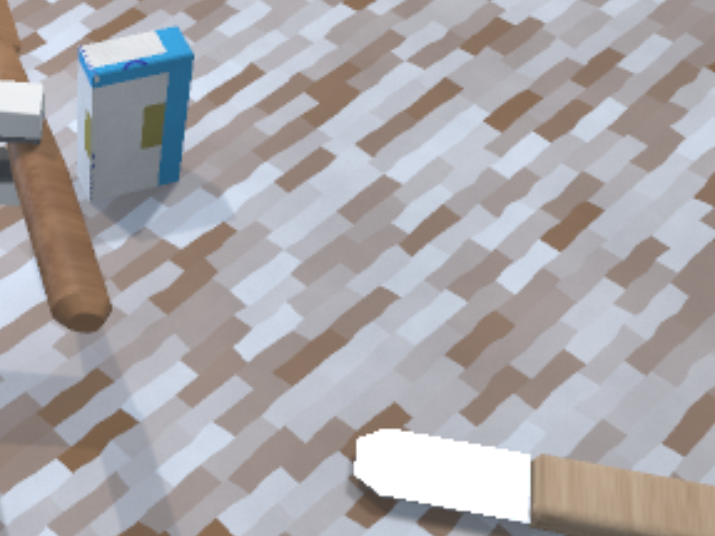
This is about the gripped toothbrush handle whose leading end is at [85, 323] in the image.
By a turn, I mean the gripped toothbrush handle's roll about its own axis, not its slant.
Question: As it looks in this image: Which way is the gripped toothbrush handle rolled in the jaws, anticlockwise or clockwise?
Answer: Clockwise

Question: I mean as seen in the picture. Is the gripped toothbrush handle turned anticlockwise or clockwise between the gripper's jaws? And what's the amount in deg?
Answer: 30° clockwise

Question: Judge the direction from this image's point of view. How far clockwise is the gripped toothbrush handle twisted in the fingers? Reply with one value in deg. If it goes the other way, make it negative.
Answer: 30
